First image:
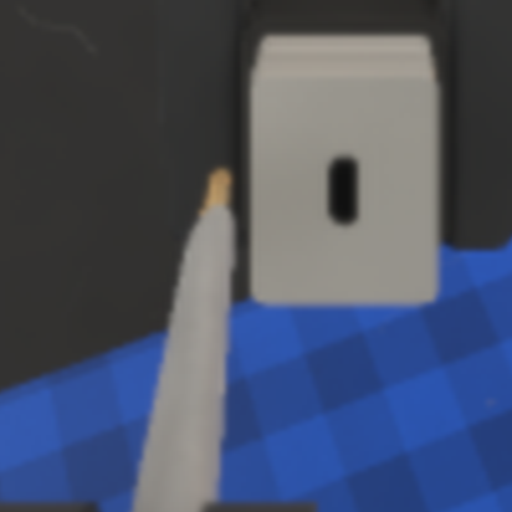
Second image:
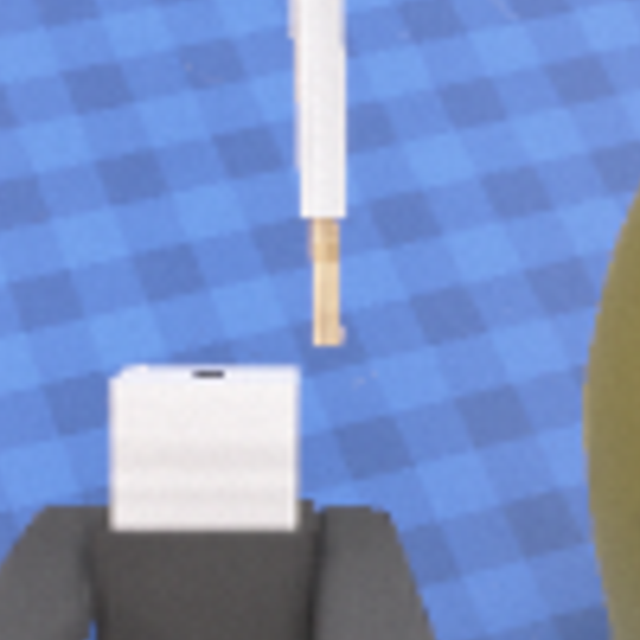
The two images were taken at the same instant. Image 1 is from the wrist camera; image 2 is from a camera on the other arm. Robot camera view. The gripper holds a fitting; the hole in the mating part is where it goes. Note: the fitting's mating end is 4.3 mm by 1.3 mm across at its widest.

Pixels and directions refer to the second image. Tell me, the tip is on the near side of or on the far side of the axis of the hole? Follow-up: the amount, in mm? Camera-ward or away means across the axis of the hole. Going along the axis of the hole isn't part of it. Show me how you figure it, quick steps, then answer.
The second image: tip at (328, 345), hole at (208, 374)
The first image: tip at (215, 197), hole at (343, 190)
Let g be the gap along the axis, d the offset away from the second image's camera, and s the offset to the right in the second image
s ≈ 9.4 mm
In the second image it looks 2.3 mm out along the axis: 1.0 g + 0.07 d = 2.3
In the first image it looks 0.6 mm out along the axis: 0.37 g + 0.93 d + 0.03 s = 0.6
Solving: g = 2.3 mm, d = -0.6 mm
=> near side, 0.6 mm
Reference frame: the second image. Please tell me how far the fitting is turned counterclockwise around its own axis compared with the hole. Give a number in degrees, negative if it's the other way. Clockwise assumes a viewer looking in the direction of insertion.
-16
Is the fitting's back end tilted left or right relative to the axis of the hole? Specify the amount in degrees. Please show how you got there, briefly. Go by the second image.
Tip at (328, 345)
20 mm back along its center line: (320, 86)
If it were straight, that would be at (329, 86)
The difference has a component of 9.6 px left
At about 12.94 px/mm, that's 9.6 / 12.94 = 0.7 mm
Its back end leans asin(0.7 / 20) = 2° that way, so its tip points right
=> left, 2°
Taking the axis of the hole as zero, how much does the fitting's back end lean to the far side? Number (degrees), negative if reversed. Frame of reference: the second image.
0
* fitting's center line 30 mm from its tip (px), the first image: (185, 419)
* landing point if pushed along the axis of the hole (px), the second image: (327, 375)
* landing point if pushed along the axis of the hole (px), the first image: (218, 184)
